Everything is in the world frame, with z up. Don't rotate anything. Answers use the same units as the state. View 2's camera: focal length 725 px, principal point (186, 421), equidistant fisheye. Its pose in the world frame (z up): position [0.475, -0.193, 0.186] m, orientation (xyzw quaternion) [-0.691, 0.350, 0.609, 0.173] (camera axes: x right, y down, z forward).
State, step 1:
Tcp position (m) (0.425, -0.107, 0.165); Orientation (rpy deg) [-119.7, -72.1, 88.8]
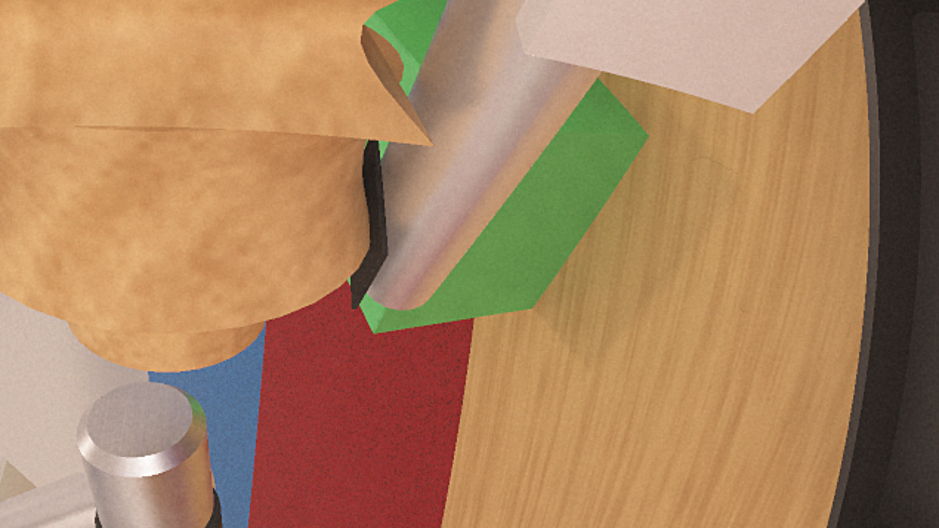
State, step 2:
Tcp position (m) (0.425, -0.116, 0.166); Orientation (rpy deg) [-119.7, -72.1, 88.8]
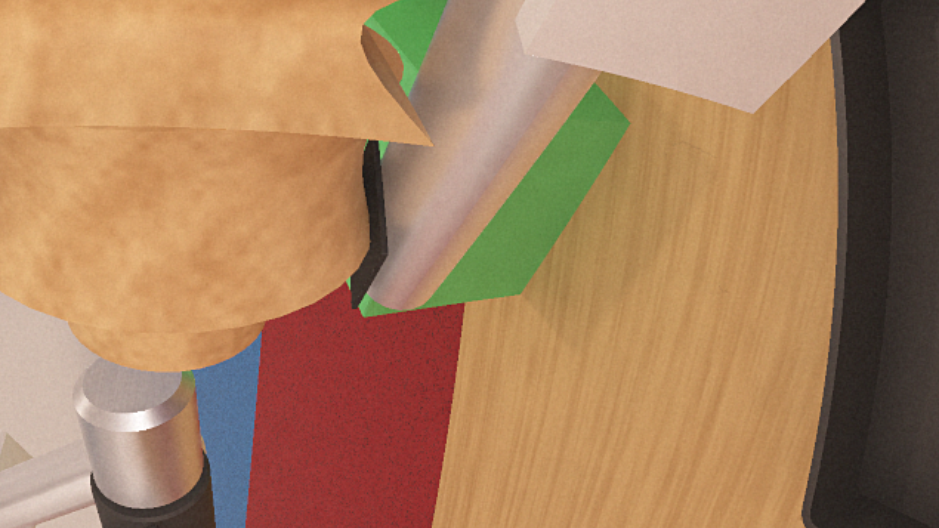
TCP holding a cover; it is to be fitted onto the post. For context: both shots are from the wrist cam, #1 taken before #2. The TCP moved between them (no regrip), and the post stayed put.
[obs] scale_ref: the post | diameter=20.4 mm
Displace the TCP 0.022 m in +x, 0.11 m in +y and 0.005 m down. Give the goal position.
(0.447, -0.006, 0.161)
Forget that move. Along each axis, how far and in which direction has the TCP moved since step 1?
(0.000, -0.009, 0.001)
